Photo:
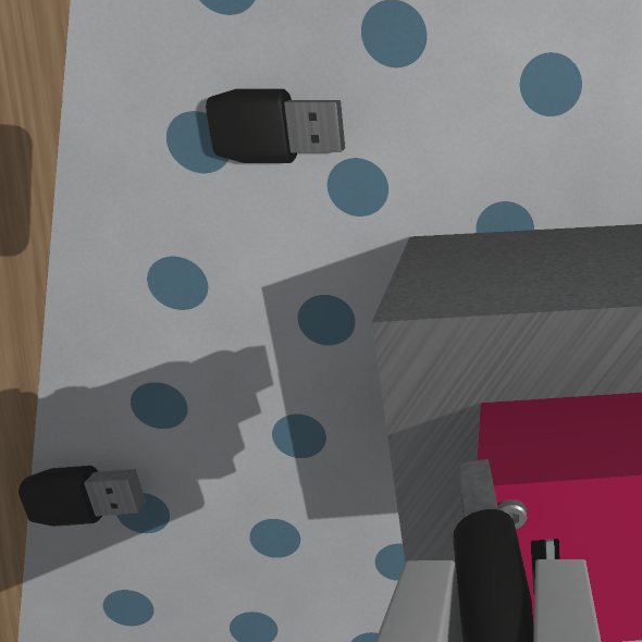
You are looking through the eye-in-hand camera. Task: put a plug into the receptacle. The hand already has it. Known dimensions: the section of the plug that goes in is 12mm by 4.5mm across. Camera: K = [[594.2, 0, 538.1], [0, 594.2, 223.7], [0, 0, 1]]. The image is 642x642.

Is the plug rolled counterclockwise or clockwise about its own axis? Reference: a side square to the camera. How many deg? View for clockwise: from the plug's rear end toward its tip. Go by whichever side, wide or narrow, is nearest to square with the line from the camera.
3 degrees clockwise

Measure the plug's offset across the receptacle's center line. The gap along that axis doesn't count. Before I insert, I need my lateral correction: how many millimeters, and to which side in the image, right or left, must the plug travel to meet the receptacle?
10.9 mm, right

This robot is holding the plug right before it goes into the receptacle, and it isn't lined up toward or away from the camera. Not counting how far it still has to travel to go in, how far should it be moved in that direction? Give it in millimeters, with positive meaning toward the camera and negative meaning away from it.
-21.5 mm

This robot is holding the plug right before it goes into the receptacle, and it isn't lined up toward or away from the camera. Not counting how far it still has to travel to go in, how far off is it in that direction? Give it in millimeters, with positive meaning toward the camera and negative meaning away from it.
+21.5 mm

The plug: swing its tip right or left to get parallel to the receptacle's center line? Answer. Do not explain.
right

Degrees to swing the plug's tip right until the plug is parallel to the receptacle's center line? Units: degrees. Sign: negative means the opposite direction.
9

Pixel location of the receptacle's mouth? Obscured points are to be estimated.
(546, 567)

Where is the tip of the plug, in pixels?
(476, 492)

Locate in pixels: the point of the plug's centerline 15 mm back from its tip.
(489, 578)

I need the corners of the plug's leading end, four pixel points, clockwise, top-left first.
(457, 462), (488, 457), (493, 520), (464, 526)

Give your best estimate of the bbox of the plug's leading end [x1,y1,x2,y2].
[457, 457, 493, 526]

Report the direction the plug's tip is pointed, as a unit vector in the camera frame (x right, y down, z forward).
[-0.21, -0.31, 0.93]

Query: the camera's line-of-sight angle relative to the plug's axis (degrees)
43

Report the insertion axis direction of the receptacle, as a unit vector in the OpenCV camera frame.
[-0.06, -0.31, 0.95]

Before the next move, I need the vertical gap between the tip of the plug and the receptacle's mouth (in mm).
5.5

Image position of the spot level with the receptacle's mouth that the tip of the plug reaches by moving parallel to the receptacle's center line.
(477, 467)

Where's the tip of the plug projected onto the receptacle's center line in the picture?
(548, 596)

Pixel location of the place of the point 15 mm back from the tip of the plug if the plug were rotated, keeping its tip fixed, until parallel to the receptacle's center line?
(470, 580)
